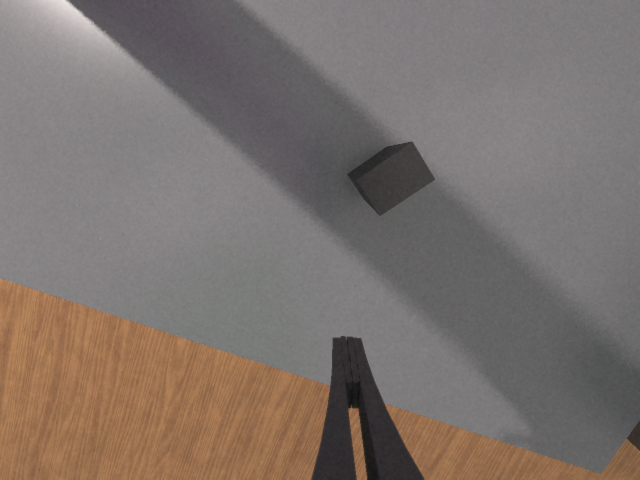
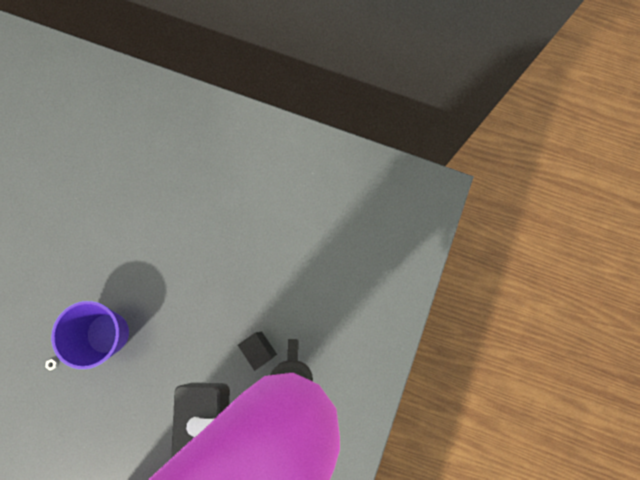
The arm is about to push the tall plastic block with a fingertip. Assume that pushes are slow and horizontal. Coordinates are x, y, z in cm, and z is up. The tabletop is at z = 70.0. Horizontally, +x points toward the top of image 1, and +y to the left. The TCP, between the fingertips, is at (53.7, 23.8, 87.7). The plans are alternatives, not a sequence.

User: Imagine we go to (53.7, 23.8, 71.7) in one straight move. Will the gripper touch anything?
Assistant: No.

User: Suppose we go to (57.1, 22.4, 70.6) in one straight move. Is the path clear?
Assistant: No.
